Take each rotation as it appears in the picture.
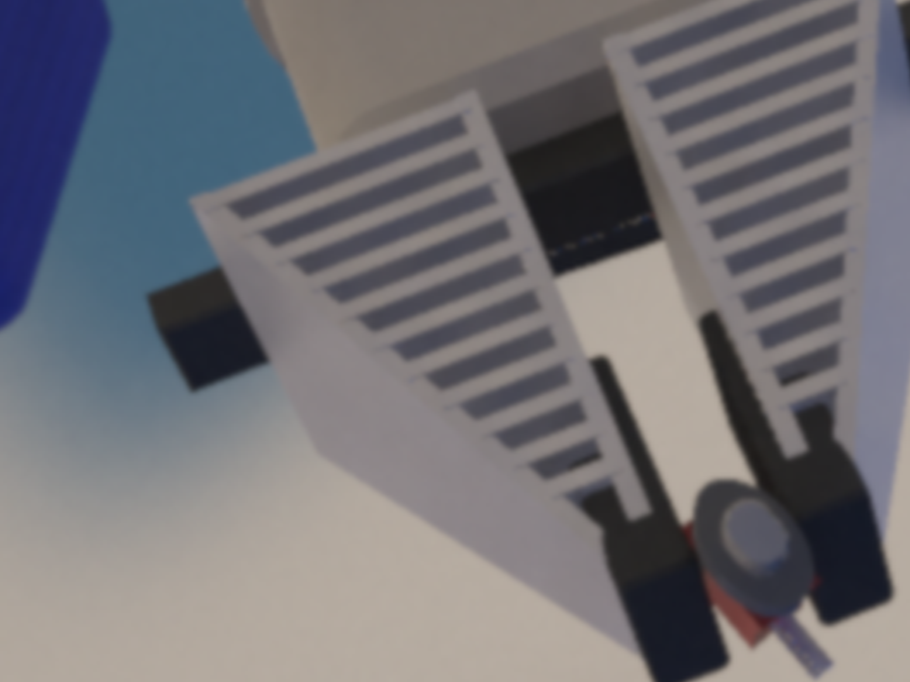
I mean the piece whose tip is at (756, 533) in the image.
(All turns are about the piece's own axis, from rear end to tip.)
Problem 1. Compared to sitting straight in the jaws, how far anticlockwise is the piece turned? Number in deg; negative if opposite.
18.5
